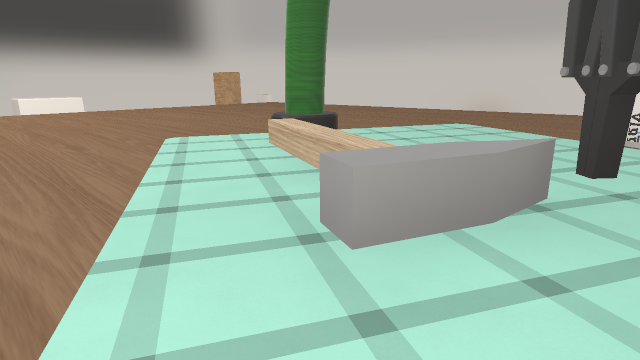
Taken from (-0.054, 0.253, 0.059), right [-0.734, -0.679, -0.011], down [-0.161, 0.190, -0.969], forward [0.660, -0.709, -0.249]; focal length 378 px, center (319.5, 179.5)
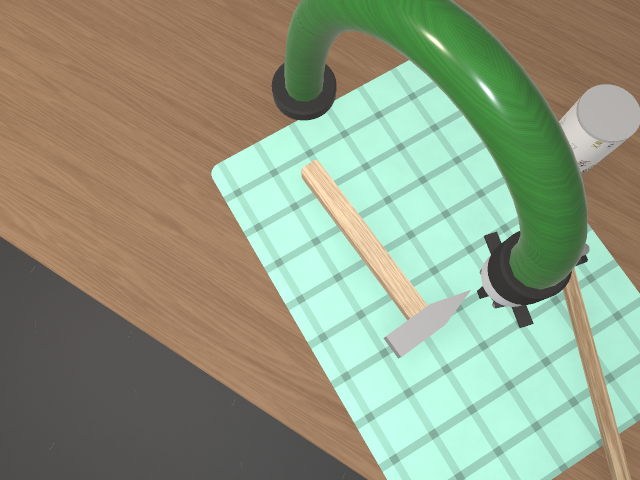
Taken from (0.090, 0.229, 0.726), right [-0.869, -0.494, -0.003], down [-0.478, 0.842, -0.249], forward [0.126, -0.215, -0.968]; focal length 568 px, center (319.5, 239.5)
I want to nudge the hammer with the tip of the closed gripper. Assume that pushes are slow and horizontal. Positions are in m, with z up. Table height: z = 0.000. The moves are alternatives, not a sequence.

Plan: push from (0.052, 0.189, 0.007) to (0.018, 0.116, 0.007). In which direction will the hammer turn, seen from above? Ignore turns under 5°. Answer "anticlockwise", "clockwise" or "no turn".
anticlockwise

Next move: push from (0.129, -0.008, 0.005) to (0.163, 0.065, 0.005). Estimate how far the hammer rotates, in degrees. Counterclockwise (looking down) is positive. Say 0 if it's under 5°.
21

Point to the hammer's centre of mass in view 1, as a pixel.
(414, 177)

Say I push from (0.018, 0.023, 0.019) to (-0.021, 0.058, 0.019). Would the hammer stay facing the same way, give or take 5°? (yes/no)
no

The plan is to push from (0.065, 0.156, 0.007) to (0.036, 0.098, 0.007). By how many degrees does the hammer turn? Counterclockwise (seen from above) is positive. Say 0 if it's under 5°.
0

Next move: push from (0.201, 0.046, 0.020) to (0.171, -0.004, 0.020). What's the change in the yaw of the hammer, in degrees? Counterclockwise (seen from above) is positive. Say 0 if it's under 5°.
-15

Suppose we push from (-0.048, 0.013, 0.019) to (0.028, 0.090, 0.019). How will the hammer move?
It slides, and turns counterclockwise by about 25° (seen from above).

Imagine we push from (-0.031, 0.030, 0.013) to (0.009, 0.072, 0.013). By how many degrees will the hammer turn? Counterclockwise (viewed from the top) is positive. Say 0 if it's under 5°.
20

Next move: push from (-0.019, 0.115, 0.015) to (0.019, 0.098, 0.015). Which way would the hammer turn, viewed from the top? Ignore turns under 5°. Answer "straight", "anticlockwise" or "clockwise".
straight

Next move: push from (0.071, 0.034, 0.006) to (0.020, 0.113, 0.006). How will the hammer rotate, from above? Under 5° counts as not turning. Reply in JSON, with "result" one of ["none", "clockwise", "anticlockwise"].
{"result": "anticlockwise"}
